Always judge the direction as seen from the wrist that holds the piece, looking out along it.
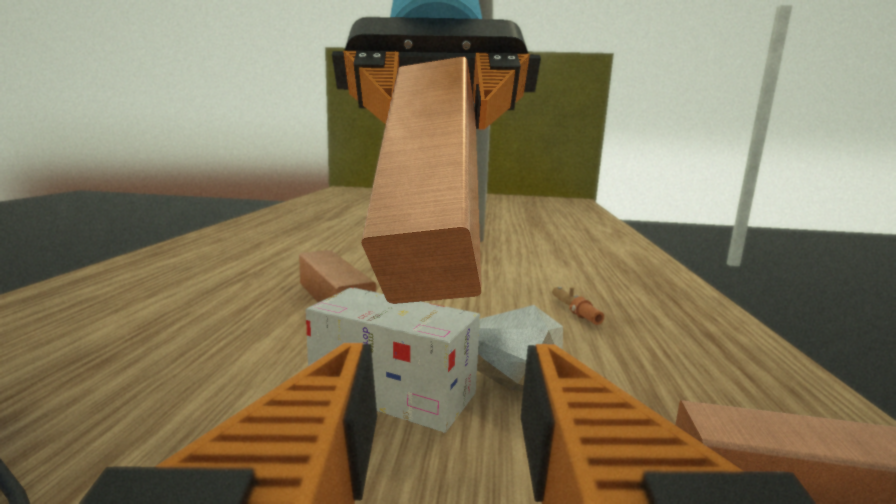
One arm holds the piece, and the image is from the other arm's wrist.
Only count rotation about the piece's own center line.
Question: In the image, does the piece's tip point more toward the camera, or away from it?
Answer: toward

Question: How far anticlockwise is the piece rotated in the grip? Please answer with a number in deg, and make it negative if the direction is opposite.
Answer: -12

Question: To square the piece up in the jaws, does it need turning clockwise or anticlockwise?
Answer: anticlockwise
